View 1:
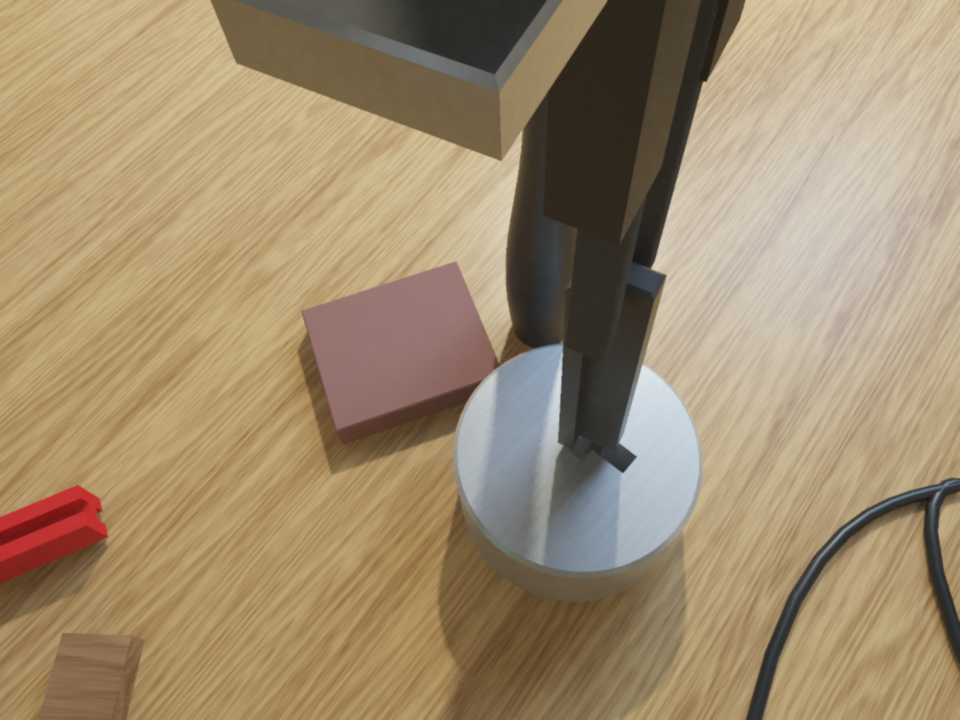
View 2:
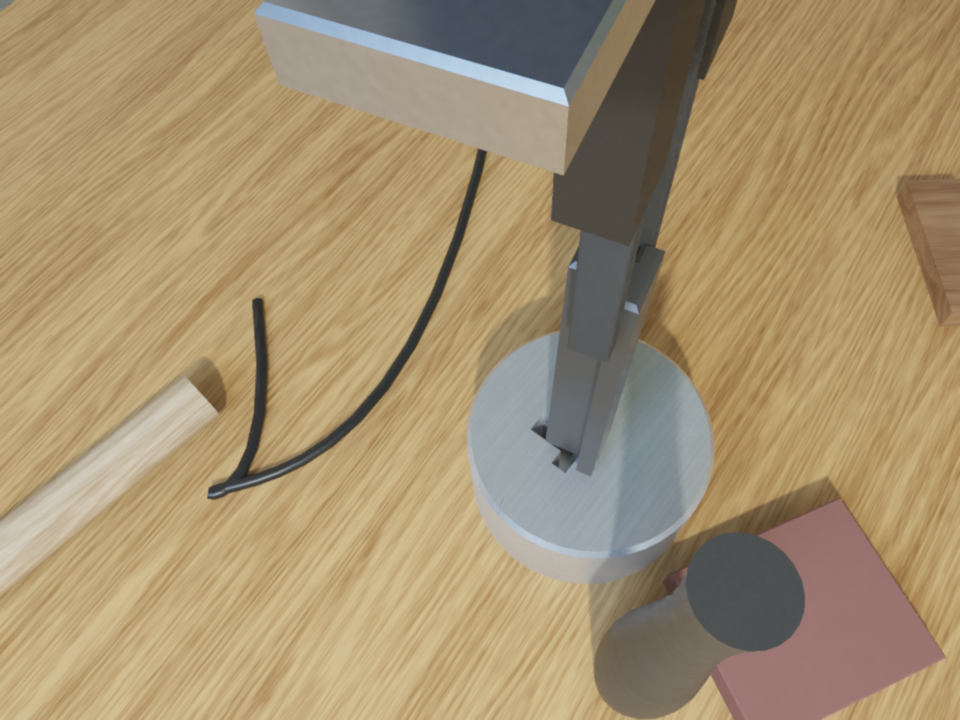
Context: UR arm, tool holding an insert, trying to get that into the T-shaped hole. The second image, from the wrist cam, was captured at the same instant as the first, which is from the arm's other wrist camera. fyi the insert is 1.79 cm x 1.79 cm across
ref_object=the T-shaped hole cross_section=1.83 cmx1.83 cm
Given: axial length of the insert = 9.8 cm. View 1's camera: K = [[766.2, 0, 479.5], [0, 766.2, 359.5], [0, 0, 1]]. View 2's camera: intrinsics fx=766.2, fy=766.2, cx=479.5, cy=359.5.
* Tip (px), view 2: (574, 443)
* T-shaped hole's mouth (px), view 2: (559, 436)
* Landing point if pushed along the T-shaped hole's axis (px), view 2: (574, 447)
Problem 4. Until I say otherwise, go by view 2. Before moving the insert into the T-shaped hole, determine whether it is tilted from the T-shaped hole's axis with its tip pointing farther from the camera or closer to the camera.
Closer
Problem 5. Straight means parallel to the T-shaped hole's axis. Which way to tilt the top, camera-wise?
Toward the camera.
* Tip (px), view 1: (593, 432)
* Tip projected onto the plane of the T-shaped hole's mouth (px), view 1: (593, 436)
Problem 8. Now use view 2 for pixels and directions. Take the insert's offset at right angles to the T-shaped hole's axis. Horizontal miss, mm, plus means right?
5.4 mm
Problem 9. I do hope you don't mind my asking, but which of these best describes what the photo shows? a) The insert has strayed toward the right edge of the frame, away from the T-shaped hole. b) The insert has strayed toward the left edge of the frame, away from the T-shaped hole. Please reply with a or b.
a
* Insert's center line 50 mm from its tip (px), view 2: (590, 371)
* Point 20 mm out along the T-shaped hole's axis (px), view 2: (562, 412)
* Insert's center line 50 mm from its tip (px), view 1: (605, 367)
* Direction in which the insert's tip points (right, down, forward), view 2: [0.02, 0.49, 0.87]
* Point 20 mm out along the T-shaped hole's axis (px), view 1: (614, 424)
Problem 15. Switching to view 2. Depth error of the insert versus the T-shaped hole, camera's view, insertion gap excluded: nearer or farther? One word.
nearer
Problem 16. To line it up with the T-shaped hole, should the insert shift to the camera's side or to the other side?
the other side
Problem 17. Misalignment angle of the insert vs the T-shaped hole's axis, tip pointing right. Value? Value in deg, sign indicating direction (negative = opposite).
-1
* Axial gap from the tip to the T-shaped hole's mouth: 3.4 mm
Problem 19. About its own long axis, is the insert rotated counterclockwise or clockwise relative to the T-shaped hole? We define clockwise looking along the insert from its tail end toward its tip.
Counterclockwise
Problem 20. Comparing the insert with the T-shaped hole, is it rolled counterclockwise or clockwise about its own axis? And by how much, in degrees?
Counterclockwise, 14°
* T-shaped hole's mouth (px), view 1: (607, 447)
